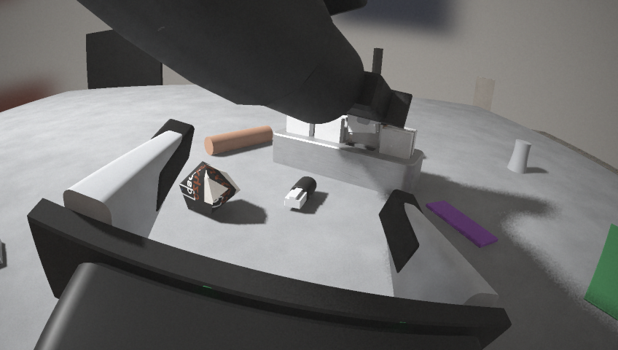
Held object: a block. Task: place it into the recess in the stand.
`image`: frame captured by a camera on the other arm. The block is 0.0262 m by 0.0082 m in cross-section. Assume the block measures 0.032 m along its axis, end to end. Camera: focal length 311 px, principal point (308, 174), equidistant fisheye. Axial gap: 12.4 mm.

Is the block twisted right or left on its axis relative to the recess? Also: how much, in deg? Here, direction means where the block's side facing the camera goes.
0 degrees
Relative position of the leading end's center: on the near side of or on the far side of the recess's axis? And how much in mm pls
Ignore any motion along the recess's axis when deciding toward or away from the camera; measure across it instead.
Hard to tell from this view: probably between 4 mm to the near side and 10 mm to the far side. I'd look again from closer, or from another side.
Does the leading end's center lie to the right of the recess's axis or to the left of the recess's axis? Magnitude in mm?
Right, 1 mm
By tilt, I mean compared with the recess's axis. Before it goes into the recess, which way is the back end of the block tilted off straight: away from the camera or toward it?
The back end is tilted 4° away from the camera.
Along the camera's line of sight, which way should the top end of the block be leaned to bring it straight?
Toward the camera
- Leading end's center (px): (363, 132)
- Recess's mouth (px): (360, 146)
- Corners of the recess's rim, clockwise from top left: (344, 144), (348, 142), (376, 148), (372, 151)
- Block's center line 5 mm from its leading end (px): (363, 126)
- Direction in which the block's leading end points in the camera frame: [0.08, 0.95, 0.29]
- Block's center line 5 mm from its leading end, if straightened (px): (364, 126)
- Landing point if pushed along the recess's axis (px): (361, 145)
